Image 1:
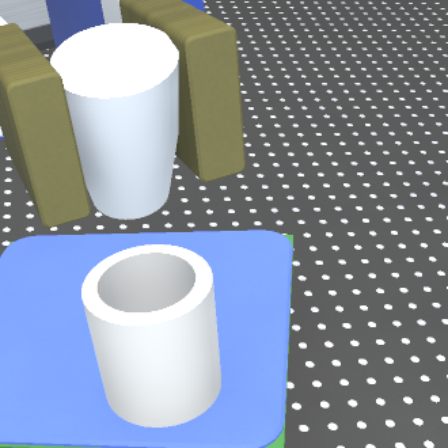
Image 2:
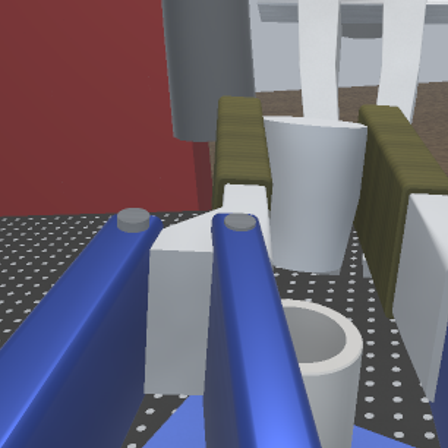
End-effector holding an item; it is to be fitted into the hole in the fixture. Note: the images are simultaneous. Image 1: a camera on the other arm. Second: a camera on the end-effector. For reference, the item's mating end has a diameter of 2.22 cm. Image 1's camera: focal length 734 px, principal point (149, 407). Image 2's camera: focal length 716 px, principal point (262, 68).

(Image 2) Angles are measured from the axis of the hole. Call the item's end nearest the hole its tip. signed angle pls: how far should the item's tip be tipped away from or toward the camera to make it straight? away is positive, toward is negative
+11.2°

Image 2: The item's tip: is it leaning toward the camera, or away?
toward

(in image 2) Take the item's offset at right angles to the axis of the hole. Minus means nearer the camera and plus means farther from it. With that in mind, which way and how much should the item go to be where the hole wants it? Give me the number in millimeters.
+5 mm

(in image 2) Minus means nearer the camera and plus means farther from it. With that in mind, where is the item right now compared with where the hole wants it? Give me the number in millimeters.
-5 mm

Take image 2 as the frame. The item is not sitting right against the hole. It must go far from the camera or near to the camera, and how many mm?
Far from the camera, by 5 mm.
